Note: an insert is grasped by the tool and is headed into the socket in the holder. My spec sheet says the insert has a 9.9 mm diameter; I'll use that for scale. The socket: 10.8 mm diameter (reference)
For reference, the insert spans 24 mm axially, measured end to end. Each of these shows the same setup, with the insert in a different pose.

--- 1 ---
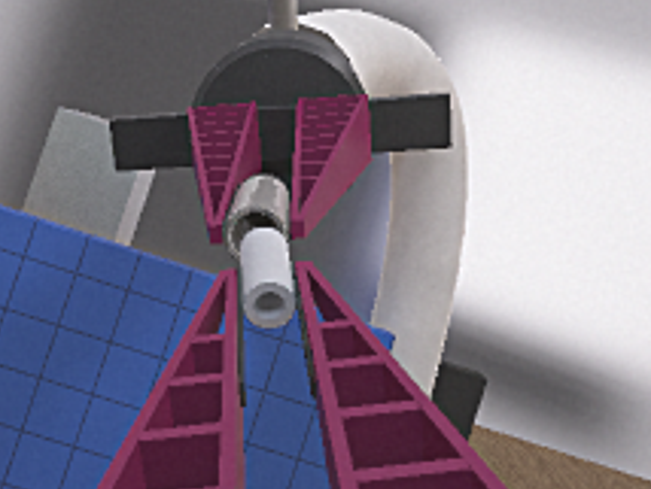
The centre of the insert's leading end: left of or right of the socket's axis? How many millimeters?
right, 2.5 mm
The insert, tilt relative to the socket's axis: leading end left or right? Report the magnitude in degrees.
left, 7 degrees
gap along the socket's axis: 9.5 mm

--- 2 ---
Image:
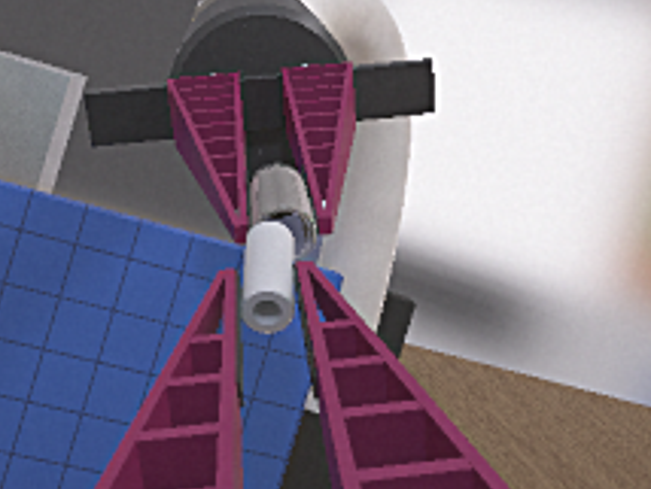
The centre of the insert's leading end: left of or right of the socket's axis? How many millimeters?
left, 3.3 mm
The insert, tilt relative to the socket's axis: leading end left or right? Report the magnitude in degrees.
right, 5 degrees
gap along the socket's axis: 5.9 mm

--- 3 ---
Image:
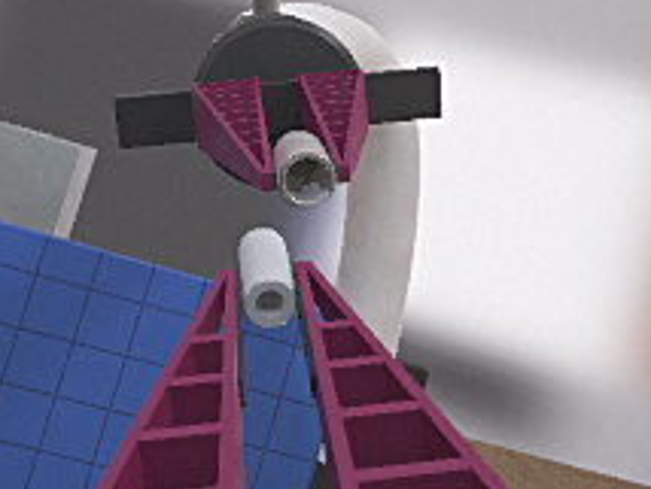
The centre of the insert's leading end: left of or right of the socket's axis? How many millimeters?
left, 13.1 mm
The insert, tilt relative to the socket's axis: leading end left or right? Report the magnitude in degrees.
left, 1 degree
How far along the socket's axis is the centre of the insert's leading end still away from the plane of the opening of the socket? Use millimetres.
Hard to tell when looking along the axis: probably 20 to 39 mm. A side view would settle it.

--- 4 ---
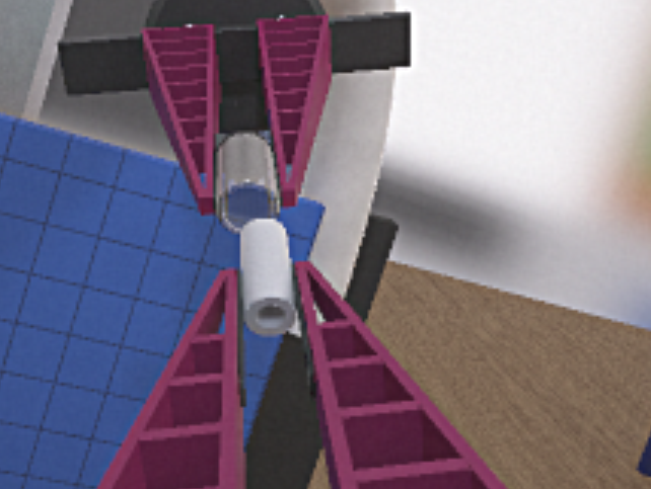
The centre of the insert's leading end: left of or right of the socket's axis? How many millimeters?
right, 2.7 mm
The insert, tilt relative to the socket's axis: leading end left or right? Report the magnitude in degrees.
0 degrees
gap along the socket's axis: 11.3 mm
